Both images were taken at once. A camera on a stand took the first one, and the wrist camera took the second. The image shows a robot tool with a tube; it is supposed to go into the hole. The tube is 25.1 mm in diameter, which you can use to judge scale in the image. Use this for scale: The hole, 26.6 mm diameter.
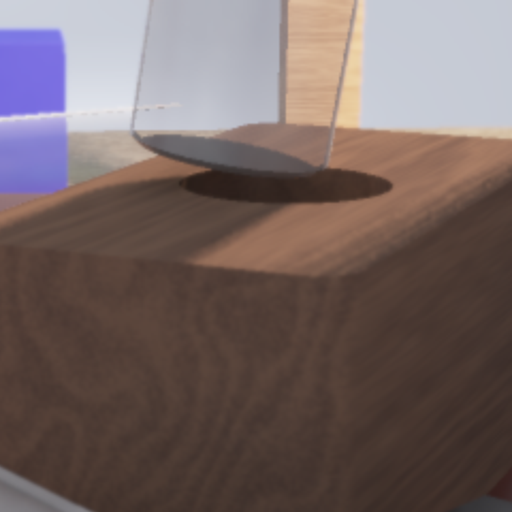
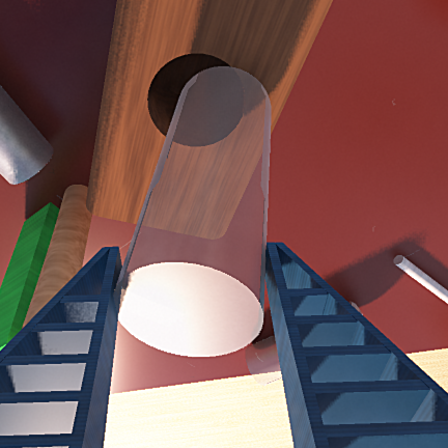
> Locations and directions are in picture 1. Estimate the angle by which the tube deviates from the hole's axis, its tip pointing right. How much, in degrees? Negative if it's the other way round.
-9

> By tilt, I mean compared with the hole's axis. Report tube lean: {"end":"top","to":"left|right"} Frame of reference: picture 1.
{"end":"top","to":"right"}

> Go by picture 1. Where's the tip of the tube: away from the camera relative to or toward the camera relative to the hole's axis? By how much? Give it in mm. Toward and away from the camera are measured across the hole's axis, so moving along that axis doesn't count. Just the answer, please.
away, 1.4 mm

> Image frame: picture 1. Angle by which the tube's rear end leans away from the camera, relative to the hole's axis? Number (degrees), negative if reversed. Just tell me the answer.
-1

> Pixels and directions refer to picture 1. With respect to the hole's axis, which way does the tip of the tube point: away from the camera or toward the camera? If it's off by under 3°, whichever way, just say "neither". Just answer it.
neither
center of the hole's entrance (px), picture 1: (285, 183)
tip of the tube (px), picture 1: (227, 155)
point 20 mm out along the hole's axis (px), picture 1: (289, 18)
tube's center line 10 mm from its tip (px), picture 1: (241, 75)
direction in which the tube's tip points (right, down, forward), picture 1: [-0.16, 0.92, 0.35]
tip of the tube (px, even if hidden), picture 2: (224, 111)
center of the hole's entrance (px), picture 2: (196, 103)
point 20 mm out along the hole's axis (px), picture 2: (198, 143)
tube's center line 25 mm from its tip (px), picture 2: (214, 164)
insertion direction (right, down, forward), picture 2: [-0.03, -0.73, 0.69]
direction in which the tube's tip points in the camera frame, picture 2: [0.13, -0.72, 0.68]
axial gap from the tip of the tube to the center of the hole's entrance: 3.2 mm
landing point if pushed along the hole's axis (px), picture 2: (223, 106)
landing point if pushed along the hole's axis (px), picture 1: (227, 181)

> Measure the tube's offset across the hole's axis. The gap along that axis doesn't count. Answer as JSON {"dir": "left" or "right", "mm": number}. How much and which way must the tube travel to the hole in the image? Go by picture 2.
{"dir": "left", "mm": 7.3}

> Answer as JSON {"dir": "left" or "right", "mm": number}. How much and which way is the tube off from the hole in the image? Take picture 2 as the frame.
{"dir": "right", "mm": 7.3}
